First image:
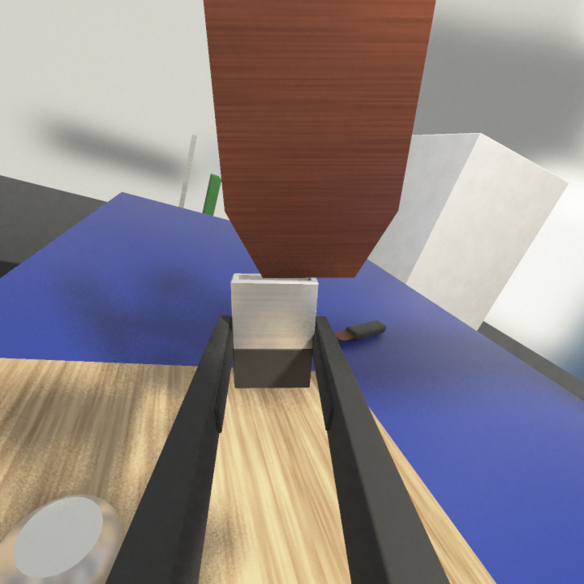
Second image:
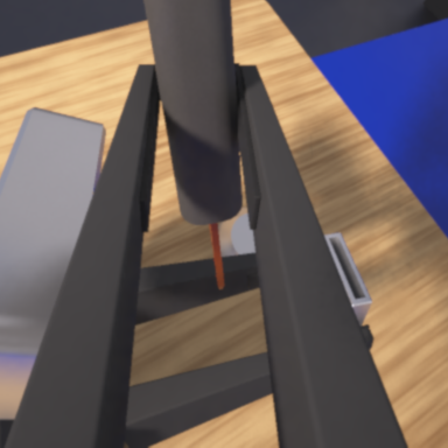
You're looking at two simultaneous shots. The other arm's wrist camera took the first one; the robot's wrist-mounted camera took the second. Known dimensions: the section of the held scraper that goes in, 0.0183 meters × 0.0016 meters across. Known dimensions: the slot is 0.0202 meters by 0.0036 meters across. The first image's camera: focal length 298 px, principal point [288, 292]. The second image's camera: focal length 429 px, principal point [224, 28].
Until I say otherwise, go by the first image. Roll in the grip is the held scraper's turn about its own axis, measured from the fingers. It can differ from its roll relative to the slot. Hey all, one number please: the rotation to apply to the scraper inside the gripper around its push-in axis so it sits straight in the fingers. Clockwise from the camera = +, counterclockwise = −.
5.3°
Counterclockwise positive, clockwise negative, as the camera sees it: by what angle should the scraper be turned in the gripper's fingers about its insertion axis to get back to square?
-5.3°
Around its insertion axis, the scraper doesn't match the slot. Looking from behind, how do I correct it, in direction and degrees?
Counter-clockwise by 2.2°
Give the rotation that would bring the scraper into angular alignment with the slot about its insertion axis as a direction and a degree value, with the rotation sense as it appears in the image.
anticlockwise 2.2 deg
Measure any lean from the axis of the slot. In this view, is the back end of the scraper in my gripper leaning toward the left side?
Yes
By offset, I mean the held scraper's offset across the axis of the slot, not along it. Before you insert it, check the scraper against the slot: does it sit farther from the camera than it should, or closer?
Closer
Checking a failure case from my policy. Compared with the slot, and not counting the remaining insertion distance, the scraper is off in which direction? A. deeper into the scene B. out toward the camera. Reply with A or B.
B
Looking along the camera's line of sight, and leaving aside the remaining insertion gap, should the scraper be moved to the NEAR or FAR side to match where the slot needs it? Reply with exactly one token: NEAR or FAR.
FAR
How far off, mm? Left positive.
-5.7 mm
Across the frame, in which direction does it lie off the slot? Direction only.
right
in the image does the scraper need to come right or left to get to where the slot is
left
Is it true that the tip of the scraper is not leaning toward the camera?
Yes
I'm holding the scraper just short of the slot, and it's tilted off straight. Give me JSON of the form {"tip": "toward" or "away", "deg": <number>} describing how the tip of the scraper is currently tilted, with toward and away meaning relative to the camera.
{"tip": "away", "deg": 6.3}
